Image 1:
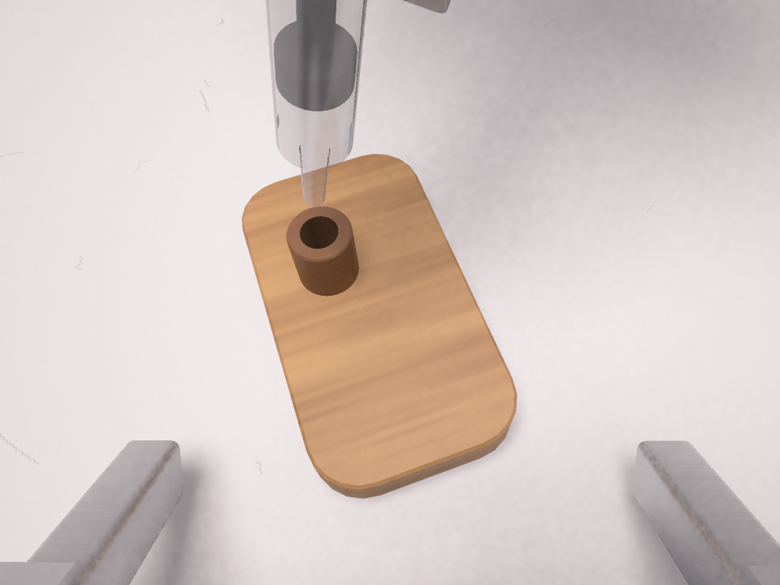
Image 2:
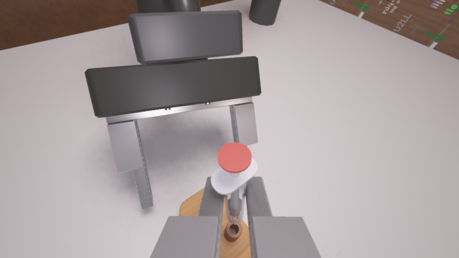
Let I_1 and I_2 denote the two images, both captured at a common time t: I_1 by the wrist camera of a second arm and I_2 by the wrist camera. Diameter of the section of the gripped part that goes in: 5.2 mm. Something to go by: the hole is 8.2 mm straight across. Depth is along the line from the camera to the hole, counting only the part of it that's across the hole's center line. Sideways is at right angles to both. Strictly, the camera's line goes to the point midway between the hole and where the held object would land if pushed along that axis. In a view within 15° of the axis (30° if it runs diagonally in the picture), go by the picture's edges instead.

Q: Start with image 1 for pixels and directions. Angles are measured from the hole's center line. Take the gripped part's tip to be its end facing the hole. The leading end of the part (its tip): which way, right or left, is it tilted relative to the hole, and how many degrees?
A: Left, 8.1°
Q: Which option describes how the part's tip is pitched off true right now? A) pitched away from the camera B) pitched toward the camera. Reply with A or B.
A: A
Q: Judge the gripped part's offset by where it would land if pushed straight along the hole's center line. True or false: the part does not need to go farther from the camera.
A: False
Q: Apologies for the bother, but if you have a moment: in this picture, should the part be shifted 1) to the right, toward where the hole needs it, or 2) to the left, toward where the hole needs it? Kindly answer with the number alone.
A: 2
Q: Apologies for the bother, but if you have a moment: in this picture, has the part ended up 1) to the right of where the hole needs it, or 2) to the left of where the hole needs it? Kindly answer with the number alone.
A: 1
